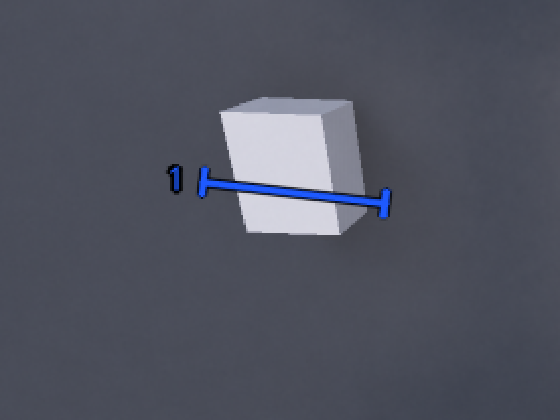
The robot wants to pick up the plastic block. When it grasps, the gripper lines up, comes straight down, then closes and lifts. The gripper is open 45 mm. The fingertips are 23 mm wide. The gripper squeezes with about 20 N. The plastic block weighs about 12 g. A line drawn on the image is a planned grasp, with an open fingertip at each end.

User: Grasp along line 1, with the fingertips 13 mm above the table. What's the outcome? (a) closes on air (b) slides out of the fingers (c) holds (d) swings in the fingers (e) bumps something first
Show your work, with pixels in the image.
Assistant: Open fingertips: (203, 182) and (384, 203)
Way in: clear.
The fingers overlap it by 6 mm from their tips.
Width at the pads: 23 mm
Once gripped, the pads press on it head-on.
Weight: about 12 g
Center of mass: (300, 165), 6 mm horizontally from the middle of where it's gripped
The pads can hold that.
Answer: c
